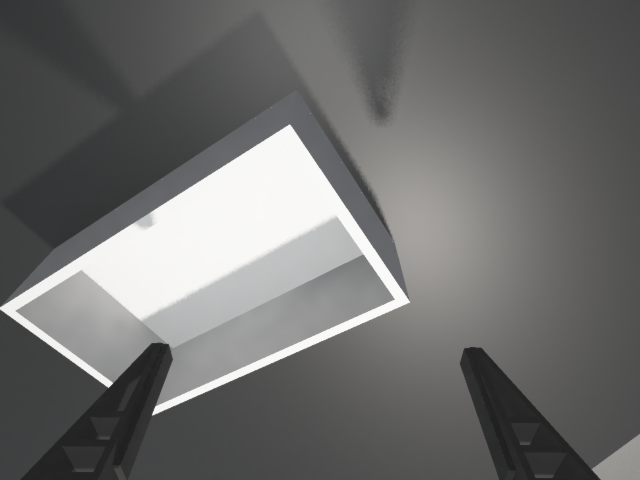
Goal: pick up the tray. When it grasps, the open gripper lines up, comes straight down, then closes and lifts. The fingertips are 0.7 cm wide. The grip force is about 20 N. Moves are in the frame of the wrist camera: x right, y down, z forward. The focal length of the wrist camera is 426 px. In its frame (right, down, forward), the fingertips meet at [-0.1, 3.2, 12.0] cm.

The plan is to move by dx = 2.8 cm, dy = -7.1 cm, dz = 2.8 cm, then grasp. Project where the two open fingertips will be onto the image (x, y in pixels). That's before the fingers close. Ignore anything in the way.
[281, 126] and [516, 130]

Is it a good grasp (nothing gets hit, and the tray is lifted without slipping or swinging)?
No
